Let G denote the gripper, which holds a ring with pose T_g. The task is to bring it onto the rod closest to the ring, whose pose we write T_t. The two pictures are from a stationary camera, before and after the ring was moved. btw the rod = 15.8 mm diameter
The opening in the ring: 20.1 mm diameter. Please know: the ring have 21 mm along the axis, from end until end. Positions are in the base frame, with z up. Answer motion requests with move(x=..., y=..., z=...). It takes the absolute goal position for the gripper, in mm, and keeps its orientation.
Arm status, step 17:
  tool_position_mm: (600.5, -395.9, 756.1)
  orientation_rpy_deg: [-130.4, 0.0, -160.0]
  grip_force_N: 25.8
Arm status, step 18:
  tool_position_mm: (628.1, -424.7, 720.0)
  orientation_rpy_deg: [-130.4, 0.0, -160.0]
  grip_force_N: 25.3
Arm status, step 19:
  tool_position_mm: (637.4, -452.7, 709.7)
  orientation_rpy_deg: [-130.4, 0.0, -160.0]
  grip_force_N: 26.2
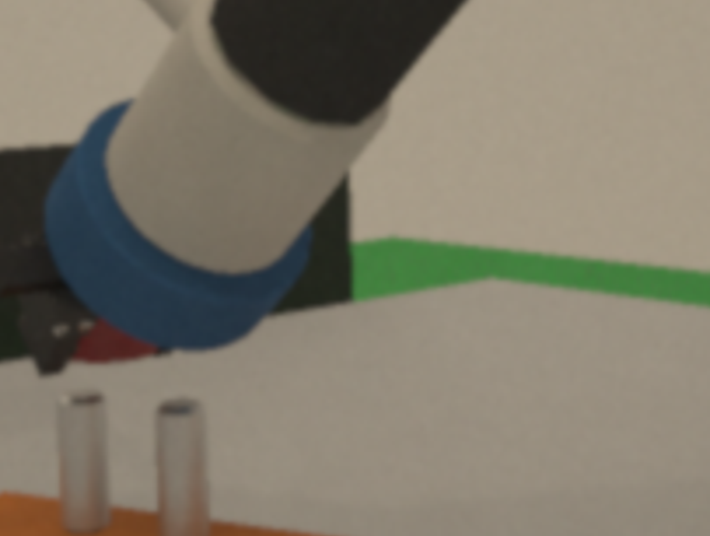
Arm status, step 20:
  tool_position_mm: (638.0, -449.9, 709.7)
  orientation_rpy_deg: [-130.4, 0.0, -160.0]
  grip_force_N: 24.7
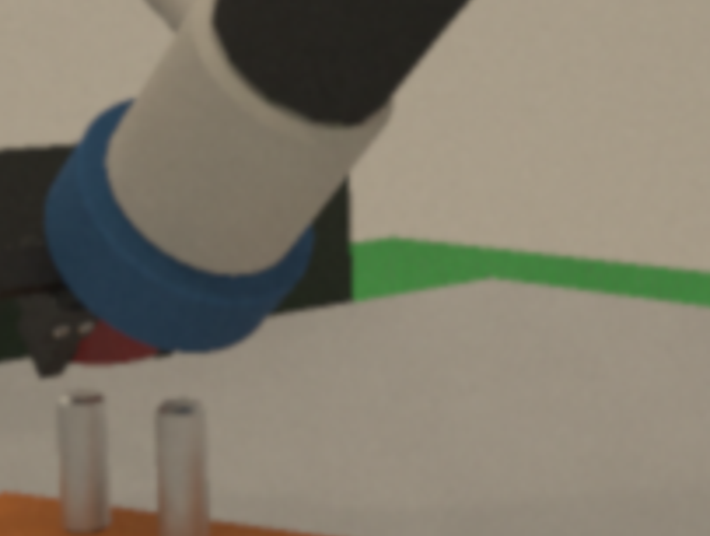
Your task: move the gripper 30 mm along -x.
move(x=608.0, y=-449.9, z=709.7)
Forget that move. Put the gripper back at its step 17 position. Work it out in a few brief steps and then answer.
Now at (638.0, -449.9, 709.7)
Move by (-37.5, 54.0, 46.4)
x: 638.0 - 37.5 = 600.5
y: -449.9 + 54.0 = -395.9
z: 709.7 + 46.4 = 756.1
Answer: move(x=600.5, y=-395.9, z=756.1)
